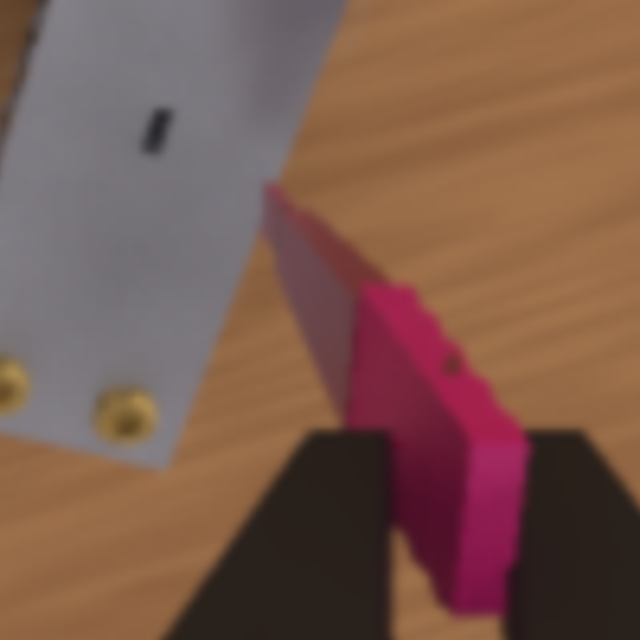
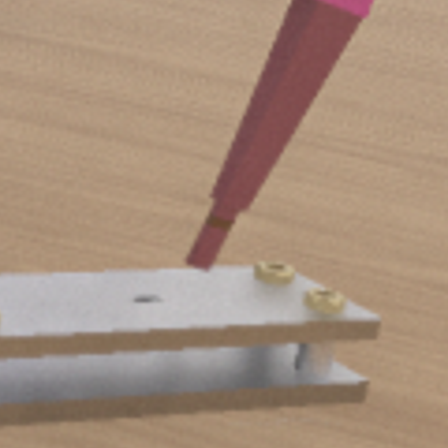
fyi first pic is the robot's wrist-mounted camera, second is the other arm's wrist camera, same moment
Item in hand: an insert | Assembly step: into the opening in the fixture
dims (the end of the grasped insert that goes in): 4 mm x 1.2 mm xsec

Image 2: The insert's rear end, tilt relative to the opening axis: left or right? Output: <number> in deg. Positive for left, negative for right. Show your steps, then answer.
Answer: Tip at (196, 267)
30 mm back along its center line: (303, 56)
If it were straight, that would be at (234, 39)
The difference has a component of 71.4 px right
At about 8.13 px/mm, that's 71.4 / 8.13 = 8.8 mm
Its rear end leans asin(8.8 / 30) = 17° that way, so its tip points left
=> -17

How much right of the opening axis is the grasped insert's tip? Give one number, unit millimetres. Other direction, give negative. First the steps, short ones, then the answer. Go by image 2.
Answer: Tip at (196, 267), opening at (146, 299)
Gap along the axis ≈ 7.6 mm
Pushed straight in, it lands at (187, 323)
Its miss has a component of 43.6 px right
Scale that way ≈ 7.7 px/mm
Offset = 43.6 / 7.7 = 5.7 mm
=> 5.7

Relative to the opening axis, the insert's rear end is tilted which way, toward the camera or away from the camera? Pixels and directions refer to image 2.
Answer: away

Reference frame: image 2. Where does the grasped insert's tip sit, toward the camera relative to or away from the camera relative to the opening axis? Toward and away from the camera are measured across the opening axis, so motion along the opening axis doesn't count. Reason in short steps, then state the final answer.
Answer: Image 2: tip at (196, 267), opening at (146, 299)
Image 1: tip at (269, 206), opening at (157, 131)
Let g be the gap along the axis, d the offset away from image 2's camera, and s the offset to the right in image 2
s ≈ 5.7 mm
In image 2 it looks 5.1 mm out along the axis: 0.96 g + 0.29 d = 5.1
In image 1 it looks 5.8 mm out along the axis: 0.51 g - 0.67 d - 0.54 s = 5.8
Solving: g = 7.6 mm, d = -7.5 mm
=> toward
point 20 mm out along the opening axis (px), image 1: (154, 266)
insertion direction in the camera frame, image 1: [-0.06, -0.64, 0.77]
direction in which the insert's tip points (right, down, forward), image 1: [-0.24, -0.41, 0.88]
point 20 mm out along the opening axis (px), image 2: (170, 154)
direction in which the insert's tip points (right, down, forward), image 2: [-0.41, 0.88, 0.24]
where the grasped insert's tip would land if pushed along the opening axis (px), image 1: (266, 157)
